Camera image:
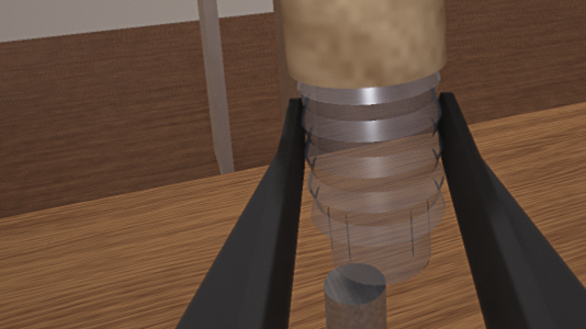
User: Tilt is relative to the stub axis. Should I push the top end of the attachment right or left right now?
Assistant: Right
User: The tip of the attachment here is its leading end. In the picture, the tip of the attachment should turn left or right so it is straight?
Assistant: left
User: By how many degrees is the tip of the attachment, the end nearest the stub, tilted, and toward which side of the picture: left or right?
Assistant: 2° to the right
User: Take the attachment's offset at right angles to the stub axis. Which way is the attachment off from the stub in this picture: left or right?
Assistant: right
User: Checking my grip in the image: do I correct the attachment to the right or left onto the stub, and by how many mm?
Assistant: Left, 6.1 mm
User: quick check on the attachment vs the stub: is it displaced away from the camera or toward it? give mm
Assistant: away from the camera, 5.5 mm
